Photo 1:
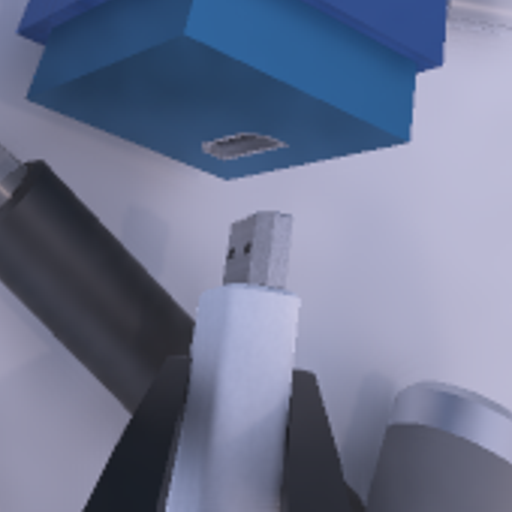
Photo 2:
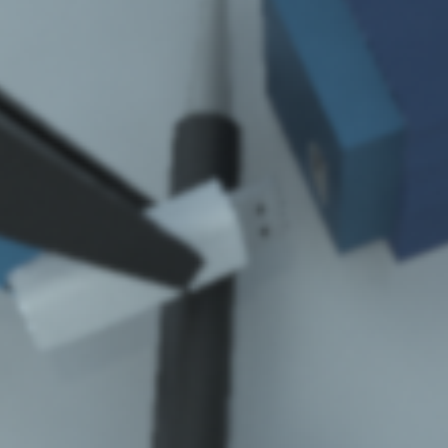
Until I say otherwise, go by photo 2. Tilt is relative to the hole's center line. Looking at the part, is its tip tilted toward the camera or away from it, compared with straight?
away

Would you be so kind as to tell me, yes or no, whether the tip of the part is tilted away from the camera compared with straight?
Yes

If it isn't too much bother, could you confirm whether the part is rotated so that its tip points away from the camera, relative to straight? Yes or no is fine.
Yes

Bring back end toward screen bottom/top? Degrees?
Toward screen top, 4°

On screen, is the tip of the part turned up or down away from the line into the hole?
up

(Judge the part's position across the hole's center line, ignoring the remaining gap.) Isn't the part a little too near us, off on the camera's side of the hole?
Yes

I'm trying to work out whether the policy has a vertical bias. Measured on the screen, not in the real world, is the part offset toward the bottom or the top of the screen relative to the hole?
Bottom

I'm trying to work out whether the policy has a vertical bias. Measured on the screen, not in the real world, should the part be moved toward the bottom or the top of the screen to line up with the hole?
Top

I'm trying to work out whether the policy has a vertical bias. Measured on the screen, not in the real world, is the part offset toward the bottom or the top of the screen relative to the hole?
Bottom
